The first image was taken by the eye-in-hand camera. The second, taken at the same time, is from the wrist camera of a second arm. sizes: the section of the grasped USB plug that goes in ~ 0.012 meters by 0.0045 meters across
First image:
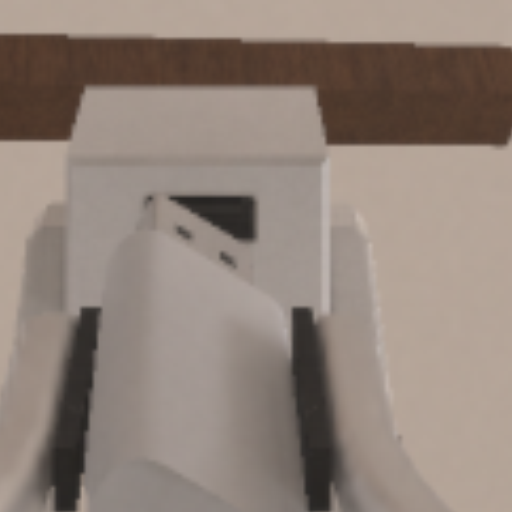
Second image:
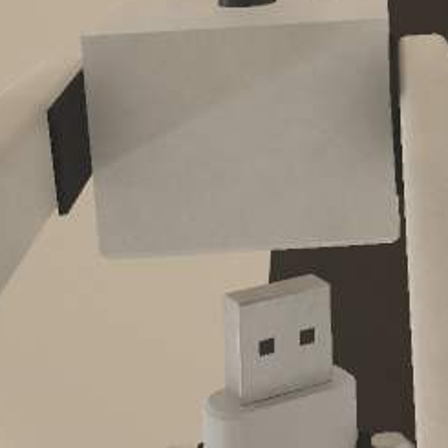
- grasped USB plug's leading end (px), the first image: (193, 237)
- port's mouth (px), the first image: (200, 218)
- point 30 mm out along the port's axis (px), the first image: (196, 366)
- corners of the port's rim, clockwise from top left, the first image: (145, 196), (255, 196), (255, 241), (145, 241)
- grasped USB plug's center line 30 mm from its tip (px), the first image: (198, 415)
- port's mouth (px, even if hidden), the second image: (262, 205)
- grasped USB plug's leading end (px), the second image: (276, 288)
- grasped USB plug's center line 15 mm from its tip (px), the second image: (281, 412)
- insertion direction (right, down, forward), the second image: [-0.06, -0.99, -0.12]
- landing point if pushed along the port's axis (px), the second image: (269, 197)
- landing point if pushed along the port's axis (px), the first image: (194, 192)
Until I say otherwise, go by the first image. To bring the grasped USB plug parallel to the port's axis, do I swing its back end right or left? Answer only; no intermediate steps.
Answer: left
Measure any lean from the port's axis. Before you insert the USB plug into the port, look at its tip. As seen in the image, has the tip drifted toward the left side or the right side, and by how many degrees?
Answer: The left side, 2 degrees
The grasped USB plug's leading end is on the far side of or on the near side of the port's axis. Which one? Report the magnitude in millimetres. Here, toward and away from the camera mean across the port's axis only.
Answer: near side, 2.9 mm
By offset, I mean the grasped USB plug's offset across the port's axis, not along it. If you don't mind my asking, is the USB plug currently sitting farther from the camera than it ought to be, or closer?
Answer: closer
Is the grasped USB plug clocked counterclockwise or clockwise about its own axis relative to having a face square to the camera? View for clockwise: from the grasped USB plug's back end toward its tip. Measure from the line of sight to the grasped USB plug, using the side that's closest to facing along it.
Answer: clockwise
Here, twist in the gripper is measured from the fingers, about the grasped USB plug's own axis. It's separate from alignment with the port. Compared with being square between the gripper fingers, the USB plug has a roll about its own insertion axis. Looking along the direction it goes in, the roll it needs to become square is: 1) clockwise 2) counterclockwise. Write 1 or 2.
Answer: 2
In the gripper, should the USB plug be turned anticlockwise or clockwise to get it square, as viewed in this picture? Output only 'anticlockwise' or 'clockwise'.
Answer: anticlockwise
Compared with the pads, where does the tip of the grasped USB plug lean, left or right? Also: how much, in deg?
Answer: left, 2°
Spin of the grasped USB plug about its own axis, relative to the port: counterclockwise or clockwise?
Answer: clockwise
